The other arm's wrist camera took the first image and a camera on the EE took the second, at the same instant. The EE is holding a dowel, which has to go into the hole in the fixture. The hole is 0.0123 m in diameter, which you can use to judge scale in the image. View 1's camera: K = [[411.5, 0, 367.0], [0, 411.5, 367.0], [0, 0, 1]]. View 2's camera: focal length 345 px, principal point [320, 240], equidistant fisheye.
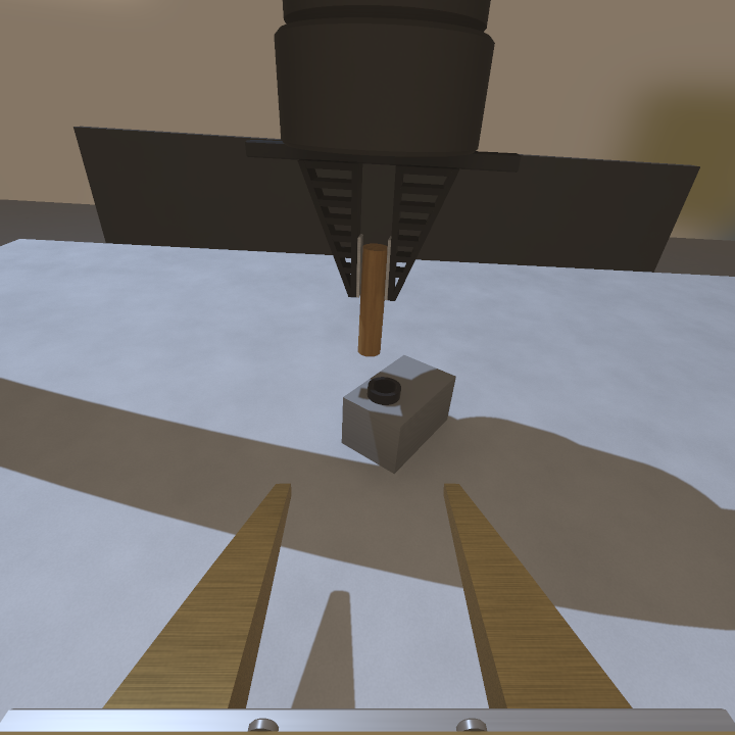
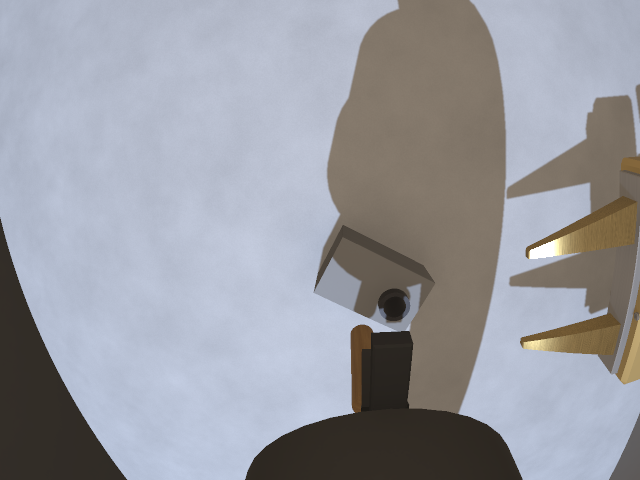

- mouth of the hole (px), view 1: [384, 386]
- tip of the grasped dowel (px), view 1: [369, 351]
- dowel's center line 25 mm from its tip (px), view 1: [371, 307]
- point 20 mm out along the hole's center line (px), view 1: [387, 351]
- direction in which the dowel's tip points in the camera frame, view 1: [-0.06, 0.84, 0.53]
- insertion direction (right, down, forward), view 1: [-0.06, 0.84, 0.53]
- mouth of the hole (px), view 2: [394, 307]
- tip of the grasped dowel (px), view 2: [361, 334]
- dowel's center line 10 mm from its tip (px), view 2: [362, 344]
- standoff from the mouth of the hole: 8.7 mm
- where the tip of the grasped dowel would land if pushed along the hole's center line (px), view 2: [361, 326]
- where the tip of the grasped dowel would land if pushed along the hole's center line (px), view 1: [368, 365]
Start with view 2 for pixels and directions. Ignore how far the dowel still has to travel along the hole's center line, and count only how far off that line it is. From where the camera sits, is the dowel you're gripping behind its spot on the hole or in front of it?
Behind
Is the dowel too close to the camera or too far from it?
Too far
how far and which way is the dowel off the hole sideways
19.5 mm left
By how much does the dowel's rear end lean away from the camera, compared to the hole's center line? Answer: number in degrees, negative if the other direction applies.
0
